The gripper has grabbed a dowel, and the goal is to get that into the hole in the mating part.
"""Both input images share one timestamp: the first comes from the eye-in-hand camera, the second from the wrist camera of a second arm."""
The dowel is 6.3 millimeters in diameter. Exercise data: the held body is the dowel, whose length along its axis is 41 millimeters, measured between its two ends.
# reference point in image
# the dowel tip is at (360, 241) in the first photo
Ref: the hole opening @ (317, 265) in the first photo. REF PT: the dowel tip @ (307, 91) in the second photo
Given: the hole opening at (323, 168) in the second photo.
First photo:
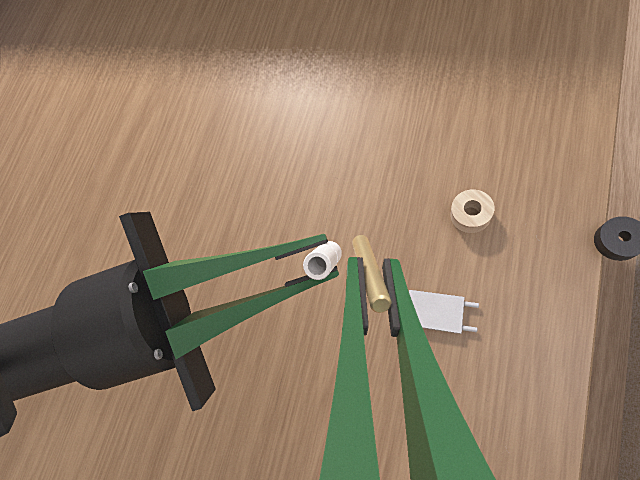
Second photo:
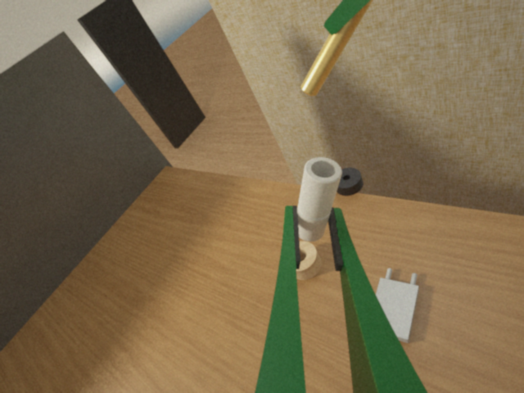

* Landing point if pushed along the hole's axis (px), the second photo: (302, 126)
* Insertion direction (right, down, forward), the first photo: [0.20, -0.12, 0.97]
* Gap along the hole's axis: 14.9 mm
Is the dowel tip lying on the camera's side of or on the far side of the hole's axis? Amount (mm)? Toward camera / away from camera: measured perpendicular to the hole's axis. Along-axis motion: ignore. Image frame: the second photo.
21.5 mm to the far side
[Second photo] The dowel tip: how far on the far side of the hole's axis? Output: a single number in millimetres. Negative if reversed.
21.5
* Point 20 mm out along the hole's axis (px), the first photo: (307, 275)
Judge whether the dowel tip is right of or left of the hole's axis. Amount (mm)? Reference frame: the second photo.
9.8 mm left
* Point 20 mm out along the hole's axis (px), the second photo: (334, 119)
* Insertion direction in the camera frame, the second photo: [-0.01, 0.66, 0.75]
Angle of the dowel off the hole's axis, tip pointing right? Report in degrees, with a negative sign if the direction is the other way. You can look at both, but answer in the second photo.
-21
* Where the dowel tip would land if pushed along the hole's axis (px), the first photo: (363, 236)
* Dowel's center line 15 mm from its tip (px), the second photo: (331, 51)
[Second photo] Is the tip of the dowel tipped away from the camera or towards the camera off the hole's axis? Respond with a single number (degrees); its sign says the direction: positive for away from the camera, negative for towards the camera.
-11
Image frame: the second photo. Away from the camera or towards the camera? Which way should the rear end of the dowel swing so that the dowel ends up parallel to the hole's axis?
Towards
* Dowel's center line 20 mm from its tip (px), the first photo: (369, 268)
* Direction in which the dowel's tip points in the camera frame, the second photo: [-0.40, 0.67, 0.63]
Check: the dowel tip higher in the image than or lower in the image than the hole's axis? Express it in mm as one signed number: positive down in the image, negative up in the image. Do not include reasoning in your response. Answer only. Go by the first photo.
-13.2
